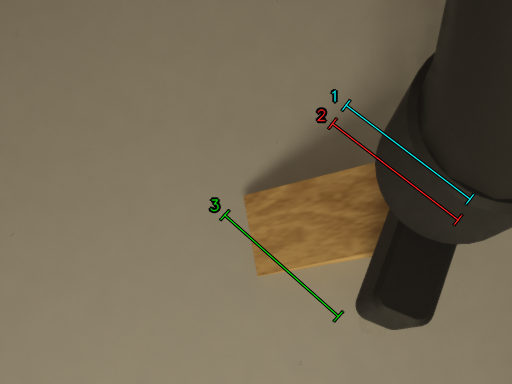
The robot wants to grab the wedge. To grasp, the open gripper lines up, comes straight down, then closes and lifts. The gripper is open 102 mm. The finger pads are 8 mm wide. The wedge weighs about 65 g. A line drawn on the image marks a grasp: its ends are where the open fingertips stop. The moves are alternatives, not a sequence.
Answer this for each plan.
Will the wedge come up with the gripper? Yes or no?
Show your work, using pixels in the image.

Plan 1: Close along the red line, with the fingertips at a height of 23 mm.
Open fingertips: [332, 123] and [458, 219]
Way in: clear.
The fingers overlap it by 12 mm from their tips.
They meet a corner or a slope.
That's too steep for friction to hold.
Answer: No

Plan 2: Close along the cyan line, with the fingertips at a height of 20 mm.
Open fingertips: [346, 105] and [470, 199]
Way in: clear.
Between the pads: nothing. They close 8 mm to the side of it.
Answer: No
